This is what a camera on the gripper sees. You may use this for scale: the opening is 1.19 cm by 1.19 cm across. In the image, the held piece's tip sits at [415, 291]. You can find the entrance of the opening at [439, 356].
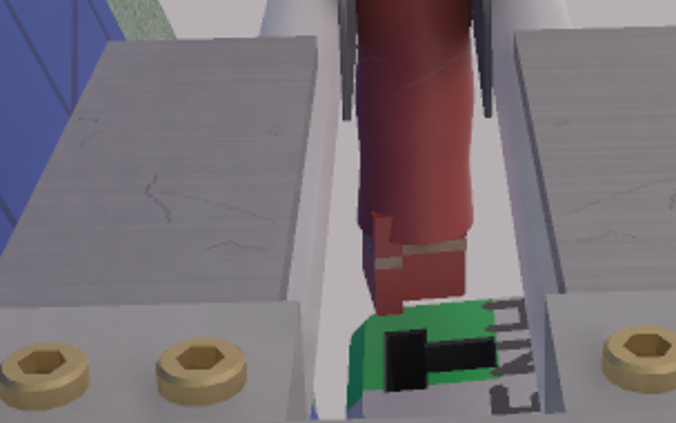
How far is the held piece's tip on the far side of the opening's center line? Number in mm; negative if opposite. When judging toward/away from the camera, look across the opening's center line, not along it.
5.6
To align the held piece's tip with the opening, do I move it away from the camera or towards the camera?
towards
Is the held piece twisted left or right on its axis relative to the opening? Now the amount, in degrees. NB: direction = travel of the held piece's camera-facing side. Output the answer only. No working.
right, 9 deg
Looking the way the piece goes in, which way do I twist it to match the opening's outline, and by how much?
Clockwise, 9°
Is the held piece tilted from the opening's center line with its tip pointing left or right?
left
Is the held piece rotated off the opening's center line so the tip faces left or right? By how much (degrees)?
left, 5 deg
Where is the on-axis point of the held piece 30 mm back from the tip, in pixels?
[414, 40]
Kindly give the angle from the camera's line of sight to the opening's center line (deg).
59 deg
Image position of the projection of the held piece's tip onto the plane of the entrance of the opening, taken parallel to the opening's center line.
[420, 332]
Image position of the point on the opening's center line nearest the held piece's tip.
[435, 313]
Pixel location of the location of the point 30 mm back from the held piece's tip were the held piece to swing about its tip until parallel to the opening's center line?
[388, 44]
